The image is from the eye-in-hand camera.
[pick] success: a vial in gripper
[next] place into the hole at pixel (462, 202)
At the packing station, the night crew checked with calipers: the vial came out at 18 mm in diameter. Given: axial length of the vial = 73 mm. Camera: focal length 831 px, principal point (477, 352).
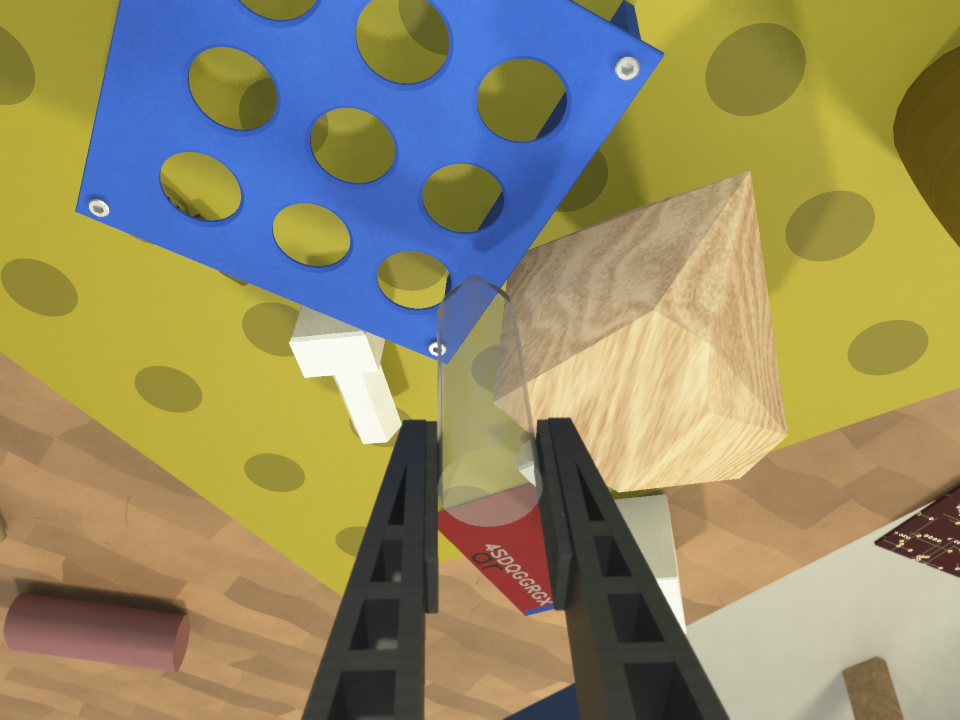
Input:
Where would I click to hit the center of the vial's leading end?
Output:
(473, 282)
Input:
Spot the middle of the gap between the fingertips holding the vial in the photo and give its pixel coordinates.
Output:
(486, 445)
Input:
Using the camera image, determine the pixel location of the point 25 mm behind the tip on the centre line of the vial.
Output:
(478, 337)
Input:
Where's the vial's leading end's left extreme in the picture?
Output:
(464, 281)
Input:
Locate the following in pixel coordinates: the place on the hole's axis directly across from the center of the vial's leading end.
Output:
(460, 220)
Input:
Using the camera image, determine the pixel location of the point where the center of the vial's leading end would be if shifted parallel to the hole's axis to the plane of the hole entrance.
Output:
(475, 263)
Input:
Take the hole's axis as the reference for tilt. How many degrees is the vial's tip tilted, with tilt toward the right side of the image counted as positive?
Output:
-4.8°
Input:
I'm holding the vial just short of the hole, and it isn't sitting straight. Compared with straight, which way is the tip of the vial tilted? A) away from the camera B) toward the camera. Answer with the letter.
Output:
A
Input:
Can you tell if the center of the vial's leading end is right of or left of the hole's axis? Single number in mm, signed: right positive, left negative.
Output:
4.9
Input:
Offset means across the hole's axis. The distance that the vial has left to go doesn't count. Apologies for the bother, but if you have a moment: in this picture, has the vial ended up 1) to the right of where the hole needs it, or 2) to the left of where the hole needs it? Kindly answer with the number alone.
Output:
1
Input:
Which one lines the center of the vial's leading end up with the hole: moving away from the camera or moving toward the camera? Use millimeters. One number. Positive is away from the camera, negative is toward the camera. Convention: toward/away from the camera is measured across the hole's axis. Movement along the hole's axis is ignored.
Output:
-17.4
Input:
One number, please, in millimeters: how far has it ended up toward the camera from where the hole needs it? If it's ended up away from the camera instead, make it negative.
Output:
-17.4 mm
